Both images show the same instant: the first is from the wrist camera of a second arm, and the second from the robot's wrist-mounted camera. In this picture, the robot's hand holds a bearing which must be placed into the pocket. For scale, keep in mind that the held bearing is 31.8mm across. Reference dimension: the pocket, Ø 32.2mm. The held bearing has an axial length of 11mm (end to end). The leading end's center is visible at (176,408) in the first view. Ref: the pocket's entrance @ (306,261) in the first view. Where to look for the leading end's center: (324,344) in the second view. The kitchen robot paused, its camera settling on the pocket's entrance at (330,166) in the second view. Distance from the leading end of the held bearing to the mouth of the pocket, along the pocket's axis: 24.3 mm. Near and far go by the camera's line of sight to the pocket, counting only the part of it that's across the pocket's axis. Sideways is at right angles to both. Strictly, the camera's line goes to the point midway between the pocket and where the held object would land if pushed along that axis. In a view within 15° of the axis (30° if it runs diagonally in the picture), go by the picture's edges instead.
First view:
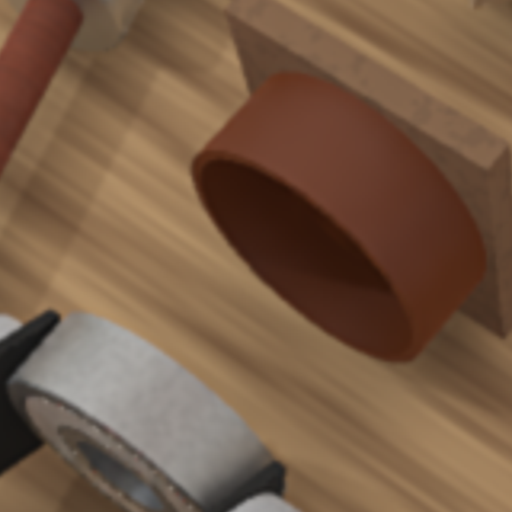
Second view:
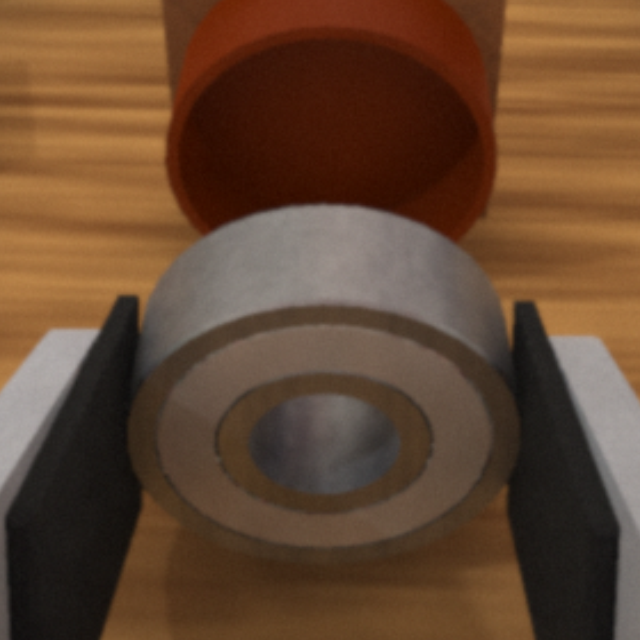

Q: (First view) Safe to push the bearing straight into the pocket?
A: Yes. It's lined up and straight, so slide it straight in.

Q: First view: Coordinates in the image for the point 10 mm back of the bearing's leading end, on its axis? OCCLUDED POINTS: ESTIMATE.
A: (122,472)

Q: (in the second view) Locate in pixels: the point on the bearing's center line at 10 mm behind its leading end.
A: (324,440)

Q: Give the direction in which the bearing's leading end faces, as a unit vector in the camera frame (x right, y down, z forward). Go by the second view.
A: [-0.01, -0.52, 0.85]

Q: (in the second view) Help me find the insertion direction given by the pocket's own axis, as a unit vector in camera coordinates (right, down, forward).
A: [0.02, -0.53, 0.85]

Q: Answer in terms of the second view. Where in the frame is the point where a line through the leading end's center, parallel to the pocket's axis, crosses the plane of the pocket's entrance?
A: (330,166)

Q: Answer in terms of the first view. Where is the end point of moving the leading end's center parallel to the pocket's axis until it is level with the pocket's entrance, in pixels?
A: (305,261)

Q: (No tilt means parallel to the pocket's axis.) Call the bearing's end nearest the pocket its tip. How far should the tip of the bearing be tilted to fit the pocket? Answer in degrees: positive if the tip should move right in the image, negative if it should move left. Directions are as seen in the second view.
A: +2°
